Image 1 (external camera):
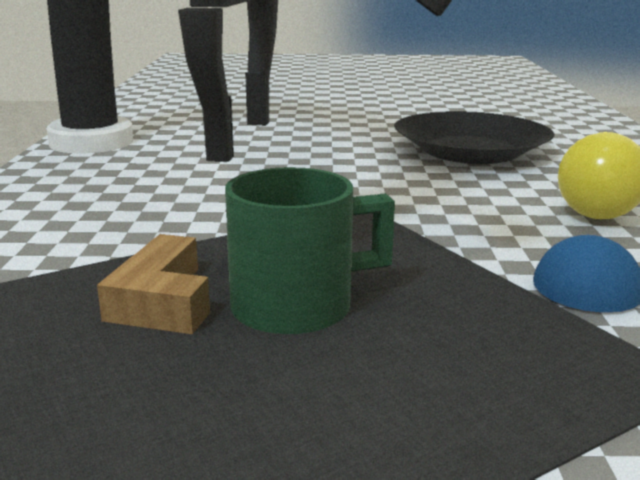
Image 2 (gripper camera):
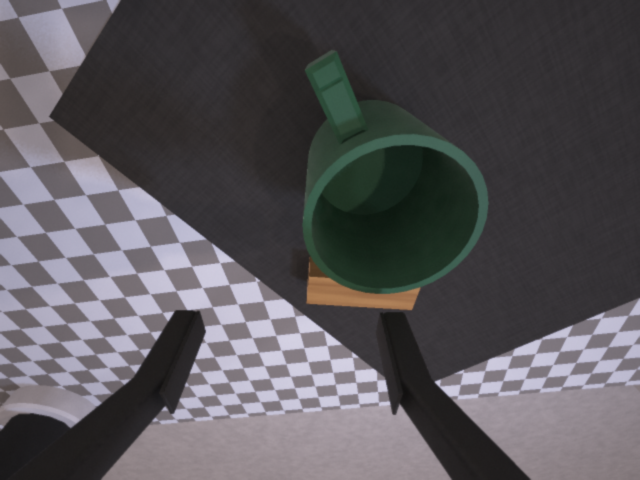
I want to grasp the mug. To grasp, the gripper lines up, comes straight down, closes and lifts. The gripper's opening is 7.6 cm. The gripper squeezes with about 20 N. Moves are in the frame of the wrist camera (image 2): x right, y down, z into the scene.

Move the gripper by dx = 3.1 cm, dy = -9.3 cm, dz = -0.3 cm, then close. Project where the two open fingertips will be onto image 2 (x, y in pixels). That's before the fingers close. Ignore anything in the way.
(273, 103) and (451, 107)

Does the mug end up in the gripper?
Yes.

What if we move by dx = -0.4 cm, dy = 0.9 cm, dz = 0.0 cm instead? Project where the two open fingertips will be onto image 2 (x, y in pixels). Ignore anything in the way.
(195, 342) and (369, 344)

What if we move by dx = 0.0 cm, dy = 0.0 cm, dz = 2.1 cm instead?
(220, 309) and (369, 310)

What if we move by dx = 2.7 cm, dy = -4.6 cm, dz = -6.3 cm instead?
(208, 190) and (554, 195)

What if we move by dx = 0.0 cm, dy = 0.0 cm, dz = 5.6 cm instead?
(239, 296) and (359, 297)
